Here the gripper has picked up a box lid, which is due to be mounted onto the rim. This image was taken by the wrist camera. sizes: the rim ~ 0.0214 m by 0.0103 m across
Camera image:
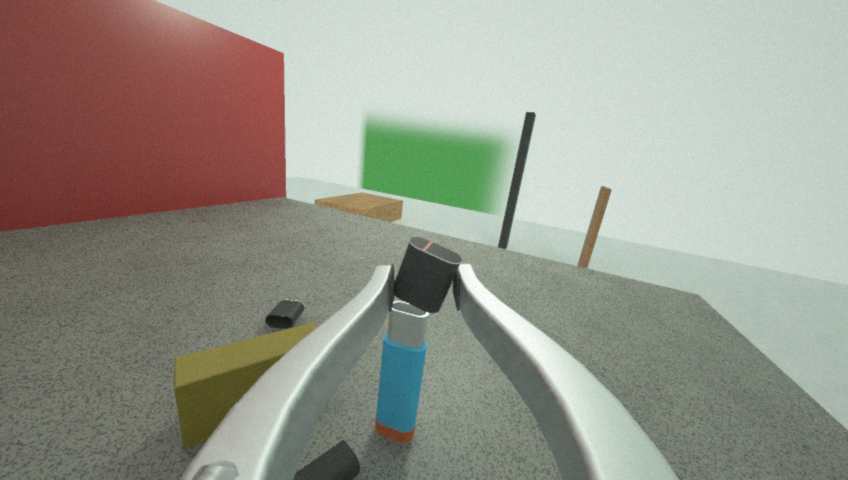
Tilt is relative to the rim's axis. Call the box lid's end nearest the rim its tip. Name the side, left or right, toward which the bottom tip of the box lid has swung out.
left
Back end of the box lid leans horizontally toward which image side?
Right
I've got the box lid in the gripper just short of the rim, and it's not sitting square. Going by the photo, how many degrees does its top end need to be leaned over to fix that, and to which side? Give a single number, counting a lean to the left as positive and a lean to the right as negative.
13°
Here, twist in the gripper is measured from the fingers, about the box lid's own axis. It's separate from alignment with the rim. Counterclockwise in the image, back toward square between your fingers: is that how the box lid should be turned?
Yes
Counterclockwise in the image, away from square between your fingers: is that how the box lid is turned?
No
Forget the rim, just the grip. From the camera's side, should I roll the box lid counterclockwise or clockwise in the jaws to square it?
counterclockwise
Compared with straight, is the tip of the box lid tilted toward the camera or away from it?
The tip is tilted 4° away from the camera.
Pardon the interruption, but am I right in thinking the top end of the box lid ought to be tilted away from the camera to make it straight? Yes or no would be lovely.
Yes
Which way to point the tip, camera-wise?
Toward the camera.
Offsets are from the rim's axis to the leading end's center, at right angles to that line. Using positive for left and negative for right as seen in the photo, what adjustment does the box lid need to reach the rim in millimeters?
+3 mm
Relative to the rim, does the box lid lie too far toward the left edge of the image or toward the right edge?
It lies too far toward the right edge.
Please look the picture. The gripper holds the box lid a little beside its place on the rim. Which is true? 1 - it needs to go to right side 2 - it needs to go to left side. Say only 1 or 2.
2
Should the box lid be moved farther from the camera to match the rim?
Yes
